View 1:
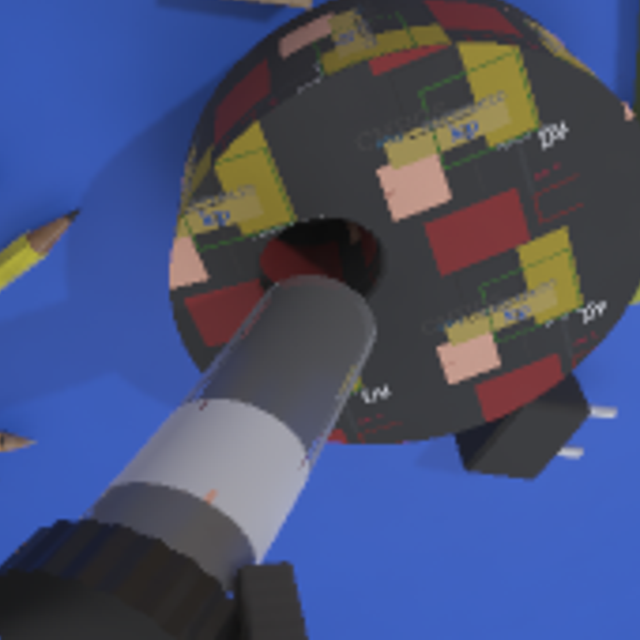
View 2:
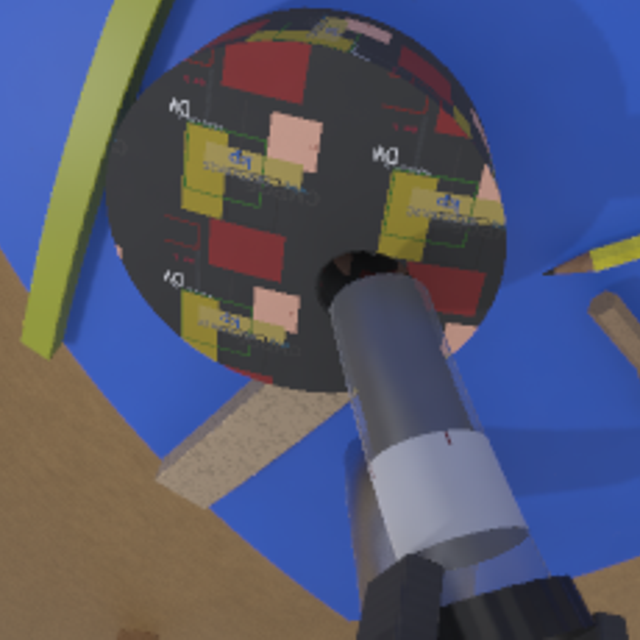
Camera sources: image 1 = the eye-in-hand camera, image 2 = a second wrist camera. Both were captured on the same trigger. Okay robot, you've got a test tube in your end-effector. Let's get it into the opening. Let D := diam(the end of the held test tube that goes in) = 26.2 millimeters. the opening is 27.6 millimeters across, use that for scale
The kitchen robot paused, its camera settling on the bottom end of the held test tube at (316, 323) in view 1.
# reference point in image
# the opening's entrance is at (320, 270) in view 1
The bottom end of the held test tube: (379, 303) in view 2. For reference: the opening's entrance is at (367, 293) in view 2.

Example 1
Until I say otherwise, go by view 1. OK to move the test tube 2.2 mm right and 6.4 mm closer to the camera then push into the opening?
No. Swing the test tube's tail end 19° right and 8° farther from the camera, pivoting on its tip. Then make that move, and push it straight in.

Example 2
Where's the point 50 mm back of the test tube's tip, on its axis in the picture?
(226, 466)

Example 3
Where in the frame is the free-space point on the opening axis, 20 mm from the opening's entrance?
(327, 323)

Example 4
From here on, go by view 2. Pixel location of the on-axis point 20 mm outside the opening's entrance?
(361, 337)

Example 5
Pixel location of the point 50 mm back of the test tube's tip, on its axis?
(434, 470)

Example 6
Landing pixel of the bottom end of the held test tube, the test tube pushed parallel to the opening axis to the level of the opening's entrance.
(382, 279)

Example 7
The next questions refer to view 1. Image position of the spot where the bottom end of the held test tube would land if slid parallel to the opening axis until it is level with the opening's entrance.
(313, 293)
